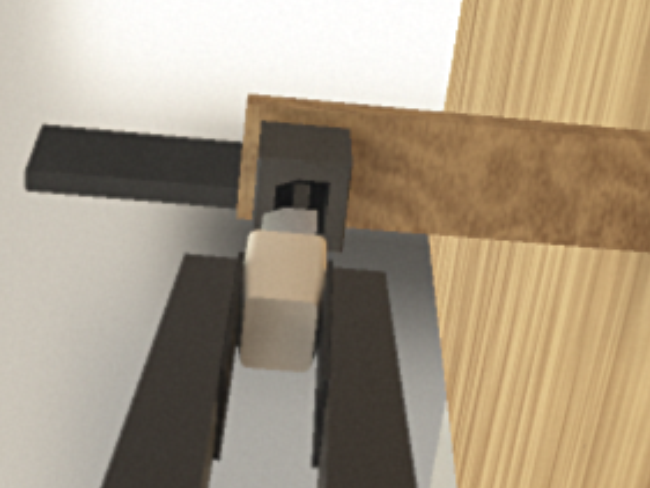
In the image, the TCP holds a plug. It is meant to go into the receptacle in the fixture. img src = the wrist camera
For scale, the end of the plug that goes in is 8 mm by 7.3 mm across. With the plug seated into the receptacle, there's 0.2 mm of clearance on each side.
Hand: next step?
Swing the plug's tail end 3° away from the viewer, pivoting on its tip. Move the plug 1.7 mm to the right. Then slide it straight in.
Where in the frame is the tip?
(288, 234)
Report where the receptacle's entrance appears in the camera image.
(300, 206)
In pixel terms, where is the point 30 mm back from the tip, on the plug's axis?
(278, 332)
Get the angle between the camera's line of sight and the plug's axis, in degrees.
23°
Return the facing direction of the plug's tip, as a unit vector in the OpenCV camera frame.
[-0.06, -0.33, 0.94]
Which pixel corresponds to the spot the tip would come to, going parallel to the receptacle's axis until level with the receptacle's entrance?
(289, 204)
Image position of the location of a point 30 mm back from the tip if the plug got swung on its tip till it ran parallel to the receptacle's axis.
(284, 344)
